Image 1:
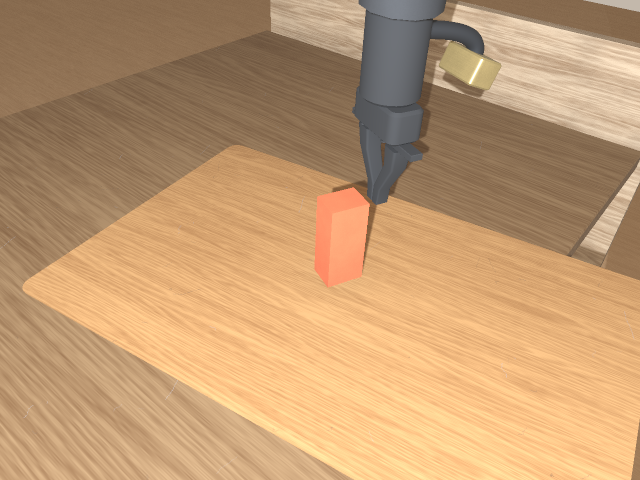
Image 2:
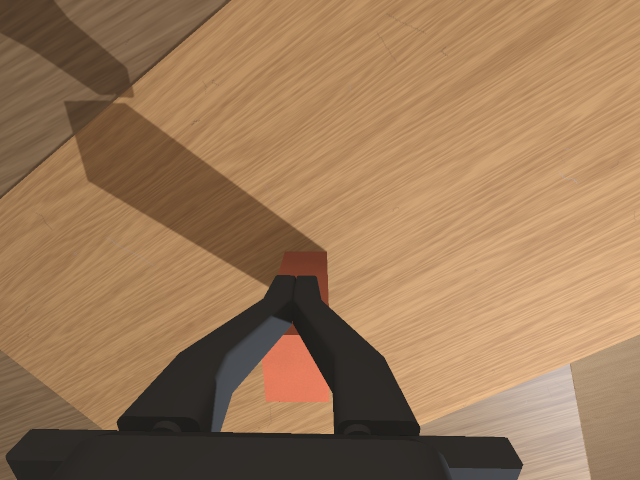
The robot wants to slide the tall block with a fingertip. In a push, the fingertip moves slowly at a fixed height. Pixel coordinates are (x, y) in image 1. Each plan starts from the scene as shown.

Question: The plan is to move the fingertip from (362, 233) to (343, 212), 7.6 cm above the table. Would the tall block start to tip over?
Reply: Yes

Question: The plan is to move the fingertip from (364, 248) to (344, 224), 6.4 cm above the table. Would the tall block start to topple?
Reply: Yes
